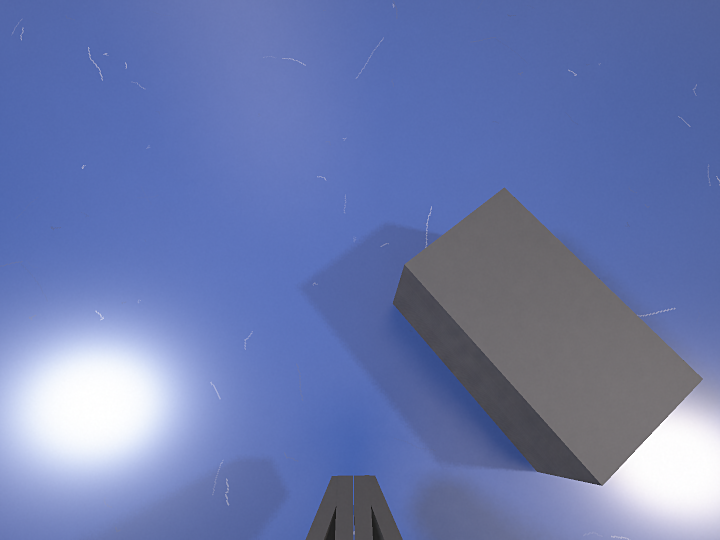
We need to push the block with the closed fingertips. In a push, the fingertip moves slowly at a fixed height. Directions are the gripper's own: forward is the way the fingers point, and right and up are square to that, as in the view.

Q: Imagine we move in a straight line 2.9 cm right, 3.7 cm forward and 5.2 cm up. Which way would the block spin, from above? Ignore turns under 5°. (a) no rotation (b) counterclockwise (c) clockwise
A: c
